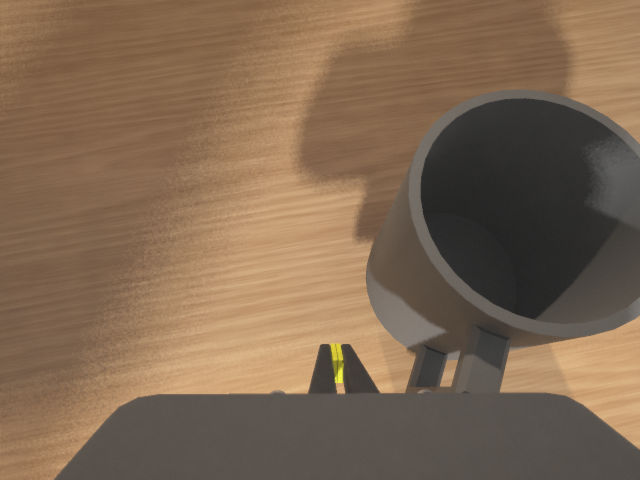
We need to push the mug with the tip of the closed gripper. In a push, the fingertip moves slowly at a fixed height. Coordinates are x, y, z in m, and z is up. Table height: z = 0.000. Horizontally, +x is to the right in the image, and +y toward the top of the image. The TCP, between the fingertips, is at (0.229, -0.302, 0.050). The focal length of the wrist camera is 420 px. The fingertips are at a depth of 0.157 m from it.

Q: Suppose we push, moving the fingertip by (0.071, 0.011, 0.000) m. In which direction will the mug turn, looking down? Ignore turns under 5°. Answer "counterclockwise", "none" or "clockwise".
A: counterclockwise

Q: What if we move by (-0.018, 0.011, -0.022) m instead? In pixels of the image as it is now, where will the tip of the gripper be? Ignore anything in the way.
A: (290, 332)

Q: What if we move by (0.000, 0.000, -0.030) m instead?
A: (331, 359)
